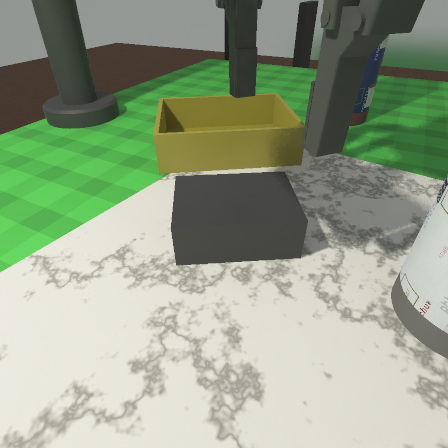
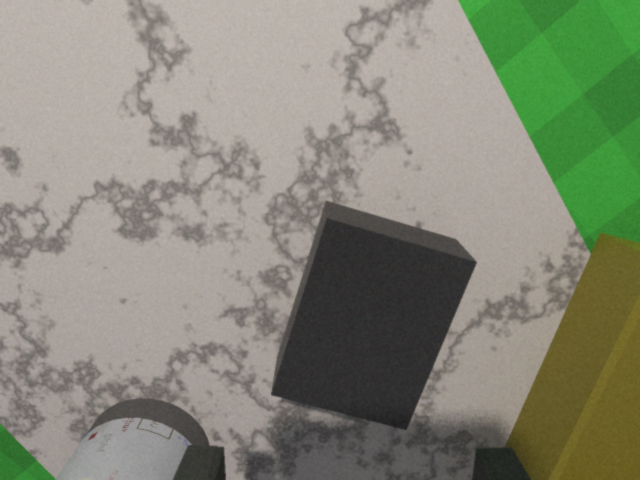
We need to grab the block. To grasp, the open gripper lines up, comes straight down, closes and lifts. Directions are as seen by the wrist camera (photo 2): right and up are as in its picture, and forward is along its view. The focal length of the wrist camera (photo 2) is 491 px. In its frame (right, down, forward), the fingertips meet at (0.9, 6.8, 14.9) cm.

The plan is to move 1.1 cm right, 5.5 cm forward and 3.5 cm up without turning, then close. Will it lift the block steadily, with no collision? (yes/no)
yes

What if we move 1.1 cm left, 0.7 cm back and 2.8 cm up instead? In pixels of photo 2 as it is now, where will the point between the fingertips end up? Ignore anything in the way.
(311, 377)

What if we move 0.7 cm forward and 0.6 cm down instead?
(348, 471)

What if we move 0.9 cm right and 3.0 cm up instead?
(378, 366)

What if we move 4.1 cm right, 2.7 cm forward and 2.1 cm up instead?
(459, 372)

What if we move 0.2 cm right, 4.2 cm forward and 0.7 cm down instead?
(348, 432)
